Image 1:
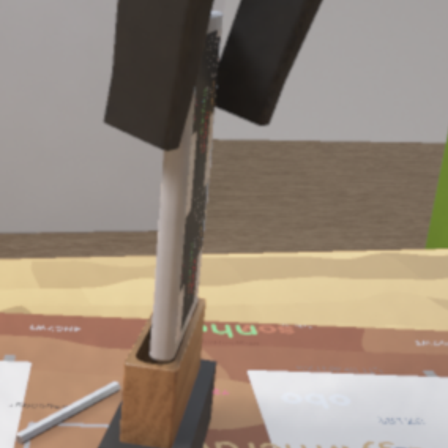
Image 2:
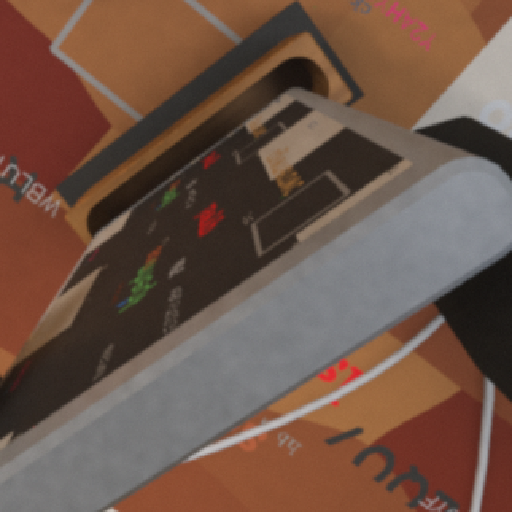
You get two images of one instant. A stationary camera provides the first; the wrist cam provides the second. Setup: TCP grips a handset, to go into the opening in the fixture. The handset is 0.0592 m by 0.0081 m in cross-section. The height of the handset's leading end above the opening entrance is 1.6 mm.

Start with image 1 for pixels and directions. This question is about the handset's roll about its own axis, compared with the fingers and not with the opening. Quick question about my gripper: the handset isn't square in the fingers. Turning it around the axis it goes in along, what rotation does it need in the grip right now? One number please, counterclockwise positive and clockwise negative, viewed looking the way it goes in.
-20°
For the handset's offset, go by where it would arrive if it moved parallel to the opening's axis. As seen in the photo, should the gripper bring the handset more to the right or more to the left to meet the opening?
It should bring it more to the left.
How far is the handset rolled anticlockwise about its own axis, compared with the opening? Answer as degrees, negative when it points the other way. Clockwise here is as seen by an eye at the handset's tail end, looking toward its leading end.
0
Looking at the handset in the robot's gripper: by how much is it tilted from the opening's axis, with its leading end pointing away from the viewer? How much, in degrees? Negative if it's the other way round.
0
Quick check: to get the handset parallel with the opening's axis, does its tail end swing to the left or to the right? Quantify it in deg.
0 deg
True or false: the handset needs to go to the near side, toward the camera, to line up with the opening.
False
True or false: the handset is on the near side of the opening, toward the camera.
True
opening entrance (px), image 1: (169, 327)
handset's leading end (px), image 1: (175, 327)
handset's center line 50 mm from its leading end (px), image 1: (186, 191)
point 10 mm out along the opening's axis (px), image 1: (171, 301)
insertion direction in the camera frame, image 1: [-0.06, 0.92, 0.38]
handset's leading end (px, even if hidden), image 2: (200, 177)
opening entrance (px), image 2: (203, 158)
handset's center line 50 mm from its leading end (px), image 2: (194, 232)
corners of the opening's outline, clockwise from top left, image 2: (76, 217), (303, 45), (339, 95), (112, 262)
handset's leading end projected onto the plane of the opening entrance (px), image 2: (200, 175)
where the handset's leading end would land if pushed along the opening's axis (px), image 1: (175, 331)
